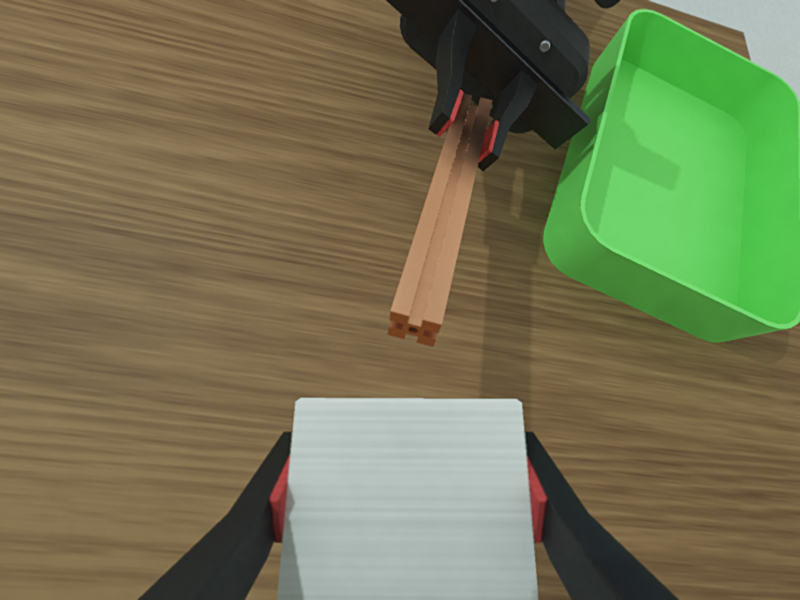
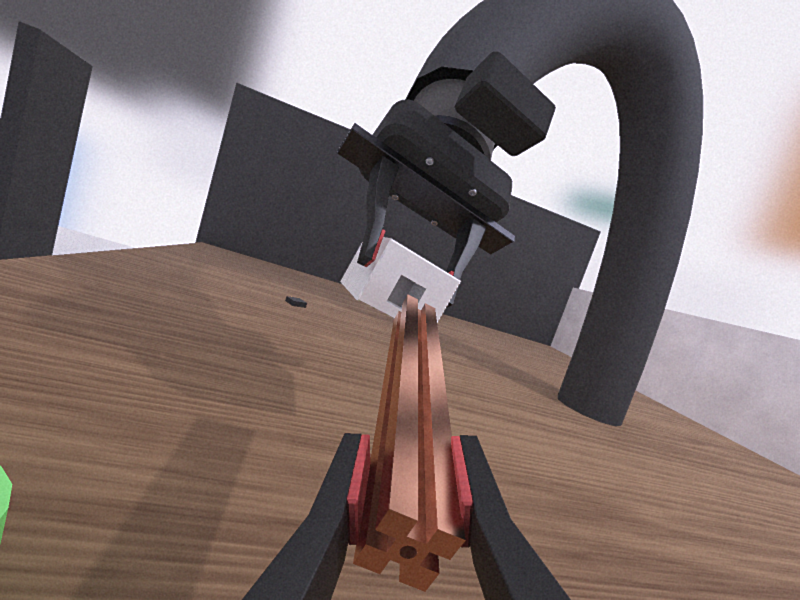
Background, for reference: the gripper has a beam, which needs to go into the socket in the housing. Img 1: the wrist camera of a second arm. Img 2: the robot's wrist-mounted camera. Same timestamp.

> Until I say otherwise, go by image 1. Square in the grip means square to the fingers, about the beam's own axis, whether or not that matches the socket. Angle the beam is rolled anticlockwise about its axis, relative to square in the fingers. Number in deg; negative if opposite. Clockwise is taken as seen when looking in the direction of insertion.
-27

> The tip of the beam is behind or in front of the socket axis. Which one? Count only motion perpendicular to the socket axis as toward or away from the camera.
behind

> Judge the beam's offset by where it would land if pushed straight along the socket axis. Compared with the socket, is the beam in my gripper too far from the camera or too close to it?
It's too far from the camera.

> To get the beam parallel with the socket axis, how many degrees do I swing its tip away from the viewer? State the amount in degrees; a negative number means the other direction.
+16

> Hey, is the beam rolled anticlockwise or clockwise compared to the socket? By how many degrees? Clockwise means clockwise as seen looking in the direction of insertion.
anticlockwise, 5°

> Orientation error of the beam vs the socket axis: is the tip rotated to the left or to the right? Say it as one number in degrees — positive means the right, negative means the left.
-13

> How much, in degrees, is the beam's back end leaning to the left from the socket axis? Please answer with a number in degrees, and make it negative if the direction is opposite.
-13
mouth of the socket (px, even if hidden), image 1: (413, 403)
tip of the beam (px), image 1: (413, 330)
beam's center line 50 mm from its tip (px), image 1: (444, 215)
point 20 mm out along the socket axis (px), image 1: (413, 330)
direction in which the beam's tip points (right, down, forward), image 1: [-0.24, 0.81, -0.53]
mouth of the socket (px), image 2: (406, 295)
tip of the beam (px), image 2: (414, 314)
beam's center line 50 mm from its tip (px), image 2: (413, 363)
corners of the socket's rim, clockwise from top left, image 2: (401, 274), (426, 288), (411, 315), (386, 301)
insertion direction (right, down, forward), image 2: [-0.31, -0.21, 0.93]
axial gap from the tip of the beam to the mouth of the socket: 21 mm
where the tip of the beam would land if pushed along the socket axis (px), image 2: (401, 304)
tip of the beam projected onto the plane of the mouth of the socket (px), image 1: (412, 404)
